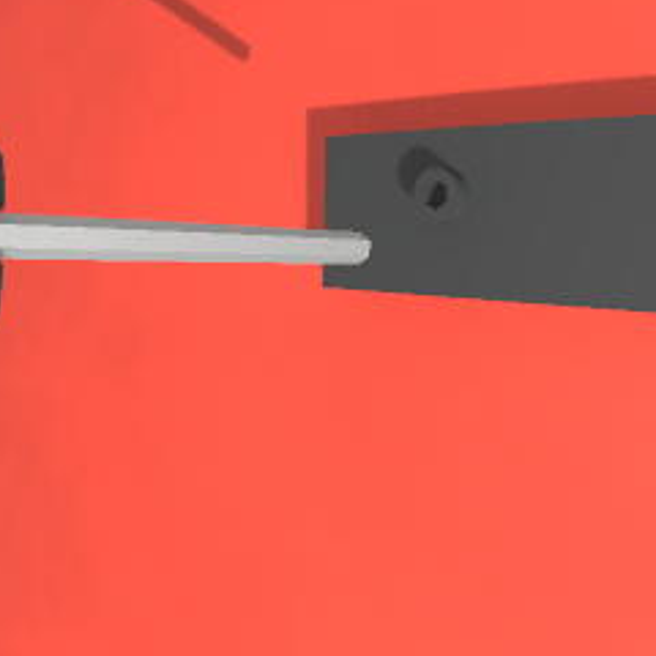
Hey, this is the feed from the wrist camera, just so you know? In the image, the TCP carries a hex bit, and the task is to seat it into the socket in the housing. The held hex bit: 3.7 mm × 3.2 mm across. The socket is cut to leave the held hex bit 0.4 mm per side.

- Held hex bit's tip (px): [359, 248]
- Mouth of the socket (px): [435, 194]
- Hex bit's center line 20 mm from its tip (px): [247, 244]
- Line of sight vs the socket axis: 30°
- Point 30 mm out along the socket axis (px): [311, 178]
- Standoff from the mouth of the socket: 27.5 mm
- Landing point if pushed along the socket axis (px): [467, 251]
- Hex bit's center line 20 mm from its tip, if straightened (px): [247, 244]

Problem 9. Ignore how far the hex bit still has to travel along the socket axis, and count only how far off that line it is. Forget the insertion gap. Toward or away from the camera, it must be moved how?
Away from the camera

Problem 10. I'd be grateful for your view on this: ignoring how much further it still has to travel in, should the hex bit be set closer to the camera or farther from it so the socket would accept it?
farther

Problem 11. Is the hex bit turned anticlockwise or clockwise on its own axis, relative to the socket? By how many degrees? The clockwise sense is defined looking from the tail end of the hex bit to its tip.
Unclear from this view: probably between 5° clockwise and 26° anticlockwise. A closer look or another angle would help.
